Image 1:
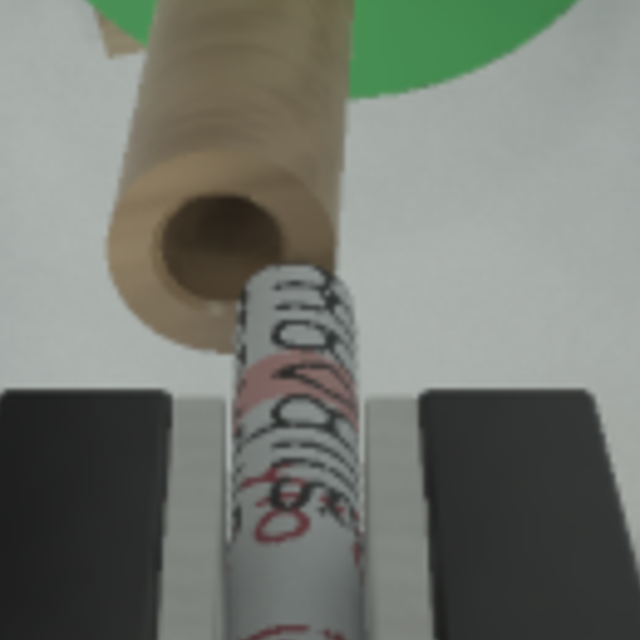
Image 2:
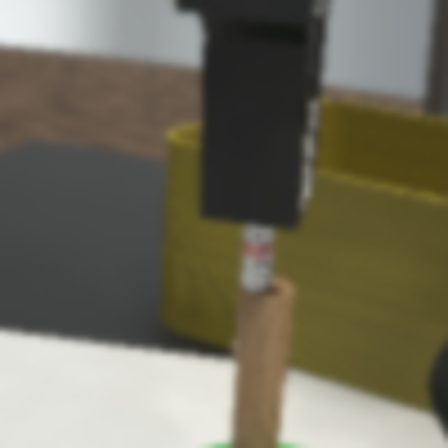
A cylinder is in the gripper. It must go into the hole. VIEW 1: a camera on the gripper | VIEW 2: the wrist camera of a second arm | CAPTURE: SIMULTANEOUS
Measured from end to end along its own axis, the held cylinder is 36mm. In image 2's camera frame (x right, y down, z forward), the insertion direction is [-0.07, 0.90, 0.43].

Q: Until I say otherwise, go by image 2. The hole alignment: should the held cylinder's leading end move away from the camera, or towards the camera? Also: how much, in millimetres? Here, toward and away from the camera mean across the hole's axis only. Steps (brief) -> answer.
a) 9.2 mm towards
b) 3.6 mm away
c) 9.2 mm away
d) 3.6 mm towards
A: Image 2: leading end at (256, 283), hole at (267, 288)
Image 1: leading end at (295, 315), hole at (221, 253)
Let g be the gap along the axis, d the offset away from image 2's camera, and s the offset to the right in image 2
s ≈ -2.3 mm
In image 2 it looks 0.8 mm out along the axis: 0.9 g + 0.44 d = 0.8
In image 1 it looks 4.1 mm across the axis (right is positive): -0.96 d - 0.27 s = 4.1
Solving: g = 2.7 mm, d = -3.6 mm
So: b

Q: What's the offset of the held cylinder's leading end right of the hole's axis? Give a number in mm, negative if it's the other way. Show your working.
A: Leading end at (256, 283), hole at (267, 288)
Gap along the axis ≈ 2.6 mm
Pushed straight in, it lands at (255, 294)
Its miss has a component of 10.8 px left
Scale that way ≈ 4.62 px/mm
Offset = 10.8 / 4.62 = 2.3 mm
So: -2.3

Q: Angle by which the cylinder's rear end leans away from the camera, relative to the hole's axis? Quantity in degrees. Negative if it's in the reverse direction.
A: -3

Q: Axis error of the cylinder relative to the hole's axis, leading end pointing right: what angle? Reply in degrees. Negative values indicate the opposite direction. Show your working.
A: Leading end at (256, 283)
10 mm back along its center line: (258, 242)
If it were straight, that would be at (259, 241)
The difference has a component of 0.6 px left
At about 4.76 px/mm, that's 0.6 / 4.76 = 0.1 mm
Its rear end leans asin(0.1 / 10) = 1° that way, so its leading end points right
So: +1
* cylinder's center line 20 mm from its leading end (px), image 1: (295, 574)
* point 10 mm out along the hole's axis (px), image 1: (206, 366)
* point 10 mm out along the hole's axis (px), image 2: (270, 246)
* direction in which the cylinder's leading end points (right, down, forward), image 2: [-0.06, 0.88, 0.47]
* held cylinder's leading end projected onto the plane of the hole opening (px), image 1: (297, 286)
